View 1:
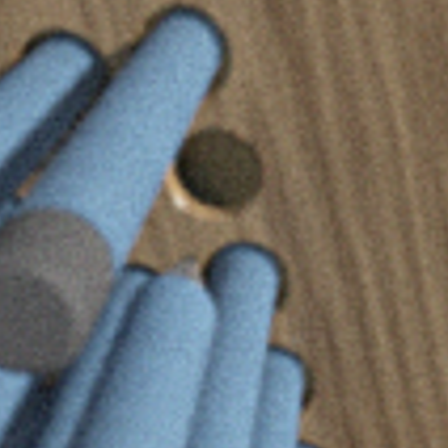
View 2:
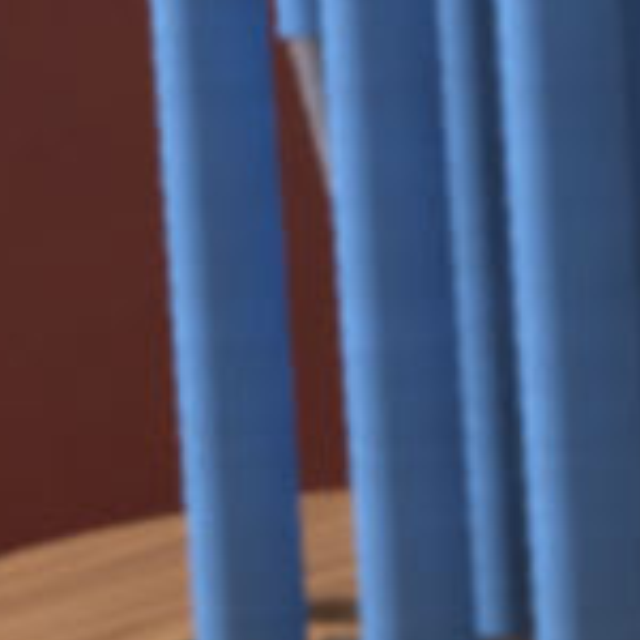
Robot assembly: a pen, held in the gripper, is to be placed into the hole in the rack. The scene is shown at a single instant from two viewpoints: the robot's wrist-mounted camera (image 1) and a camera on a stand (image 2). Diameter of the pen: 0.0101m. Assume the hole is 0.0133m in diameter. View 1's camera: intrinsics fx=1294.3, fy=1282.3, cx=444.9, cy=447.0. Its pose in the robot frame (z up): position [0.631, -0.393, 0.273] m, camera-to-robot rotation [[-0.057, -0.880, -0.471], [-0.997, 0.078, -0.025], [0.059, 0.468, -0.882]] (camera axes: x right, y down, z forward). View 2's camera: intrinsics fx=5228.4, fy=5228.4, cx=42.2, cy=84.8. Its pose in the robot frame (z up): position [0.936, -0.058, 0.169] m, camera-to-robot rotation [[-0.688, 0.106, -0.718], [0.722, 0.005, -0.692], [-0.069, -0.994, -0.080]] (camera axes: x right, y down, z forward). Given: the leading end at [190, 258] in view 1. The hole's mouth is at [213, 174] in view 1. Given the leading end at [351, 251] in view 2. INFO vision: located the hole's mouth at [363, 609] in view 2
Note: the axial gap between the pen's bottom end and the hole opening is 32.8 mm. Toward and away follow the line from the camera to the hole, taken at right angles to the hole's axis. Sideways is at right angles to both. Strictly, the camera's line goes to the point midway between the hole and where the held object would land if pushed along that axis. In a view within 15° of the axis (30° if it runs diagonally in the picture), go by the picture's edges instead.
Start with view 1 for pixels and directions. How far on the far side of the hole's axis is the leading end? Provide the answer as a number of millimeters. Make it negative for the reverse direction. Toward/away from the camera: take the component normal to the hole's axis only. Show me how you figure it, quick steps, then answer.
View 1: leading end at [190, 258], hole at [213, 174]
View 2: leading end at [351, 251], hole at [363, 609]
Let g be the gap along the axis, d the offset away from view 1's camera, and s the offset to the right in view 1
s ≈ 0.8 mm
In view 1 it looks 11.0 mm out along the axis: 0.29 g + 0.96 d - 0.01 s = 11.0
In view 2 it looks 32.4 mm out along the axis: 0.98 g + 0.07 d + 0.17 s = 32.4
Solving: g = 32.8 mm, d = 1.6 mm
Final answer: 1.6
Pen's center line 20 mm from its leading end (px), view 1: [171, 316]
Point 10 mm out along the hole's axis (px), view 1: [206, 194]
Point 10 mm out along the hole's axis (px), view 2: [356, 501]
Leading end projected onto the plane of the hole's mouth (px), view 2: [374, 606]
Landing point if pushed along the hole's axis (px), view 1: [215, 184]
